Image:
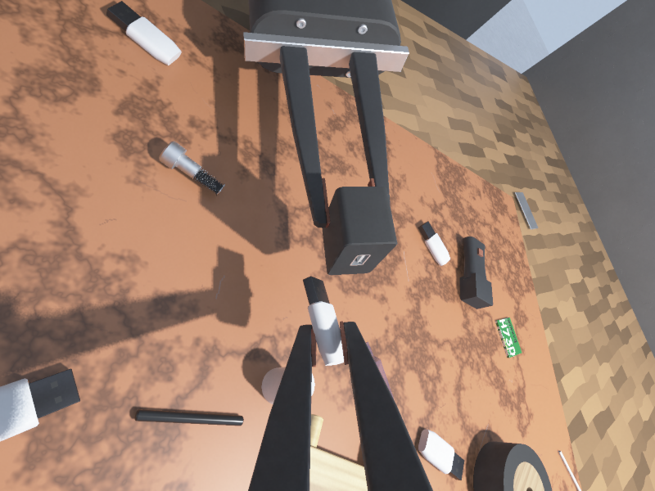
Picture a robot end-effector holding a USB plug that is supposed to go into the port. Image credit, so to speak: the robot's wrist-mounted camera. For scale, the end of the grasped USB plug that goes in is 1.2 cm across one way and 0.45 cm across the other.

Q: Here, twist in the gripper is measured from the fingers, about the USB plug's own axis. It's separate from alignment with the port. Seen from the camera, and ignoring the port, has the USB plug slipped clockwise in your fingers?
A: No
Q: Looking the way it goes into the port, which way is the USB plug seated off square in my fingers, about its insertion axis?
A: Counterclockwise
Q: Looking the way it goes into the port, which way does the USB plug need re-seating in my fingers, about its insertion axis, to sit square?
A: Clockwise
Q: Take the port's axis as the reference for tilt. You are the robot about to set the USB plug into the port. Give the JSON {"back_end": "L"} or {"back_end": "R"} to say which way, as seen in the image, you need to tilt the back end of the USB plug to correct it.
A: {"back_end": "L"}
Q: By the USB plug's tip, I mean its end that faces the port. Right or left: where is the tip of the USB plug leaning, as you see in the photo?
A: left
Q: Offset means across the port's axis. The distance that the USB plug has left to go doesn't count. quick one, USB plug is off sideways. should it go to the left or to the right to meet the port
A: to the right
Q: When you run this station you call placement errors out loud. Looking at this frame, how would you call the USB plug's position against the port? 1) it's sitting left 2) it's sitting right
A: 1
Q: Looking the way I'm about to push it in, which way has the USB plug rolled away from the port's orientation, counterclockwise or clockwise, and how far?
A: Counterclockwise, 36°.
